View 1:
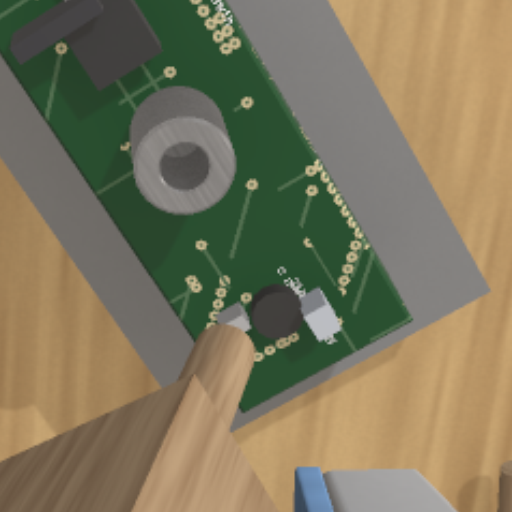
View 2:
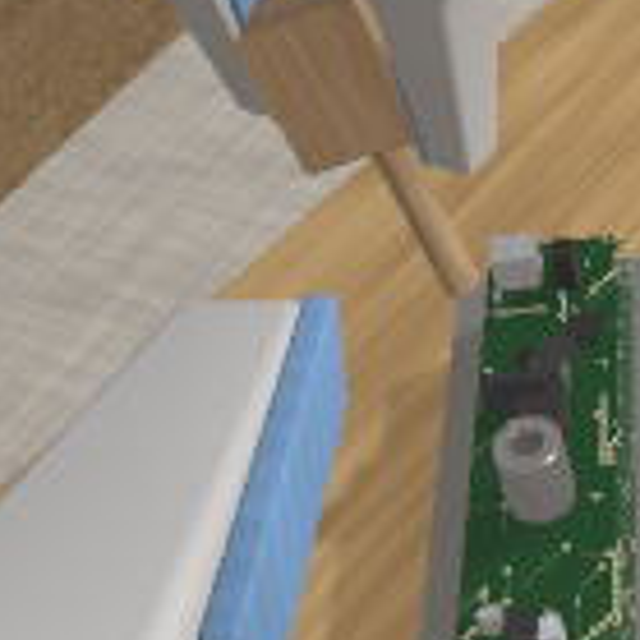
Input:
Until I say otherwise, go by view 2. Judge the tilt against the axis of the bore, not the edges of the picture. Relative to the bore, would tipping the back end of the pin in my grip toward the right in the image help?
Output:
Yes
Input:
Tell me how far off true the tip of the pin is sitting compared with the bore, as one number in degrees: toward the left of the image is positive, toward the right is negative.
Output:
-9°
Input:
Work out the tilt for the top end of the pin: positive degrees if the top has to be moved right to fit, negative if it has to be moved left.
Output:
+9°
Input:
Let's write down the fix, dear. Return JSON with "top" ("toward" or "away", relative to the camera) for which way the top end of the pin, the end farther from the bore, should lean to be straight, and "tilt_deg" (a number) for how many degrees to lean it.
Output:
{"top": "toward", "tilt_deg": 12}
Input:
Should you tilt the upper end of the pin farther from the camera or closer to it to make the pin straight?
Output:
closer
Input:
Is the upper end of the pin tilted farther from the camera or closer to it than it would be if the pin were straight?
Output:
farther
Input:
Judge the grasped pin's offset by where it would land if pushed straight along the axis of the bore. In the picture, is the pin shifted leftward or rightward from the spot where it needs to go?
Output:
It's shifted leftward.
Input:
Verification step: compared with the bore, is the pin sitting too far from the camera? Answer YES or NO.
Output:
NO
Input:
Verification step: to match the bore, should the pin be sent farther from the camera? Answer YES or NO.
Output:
YES
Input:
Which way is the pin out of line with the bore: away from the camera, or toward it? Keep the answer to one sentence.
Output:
It is out of line toward the camera.
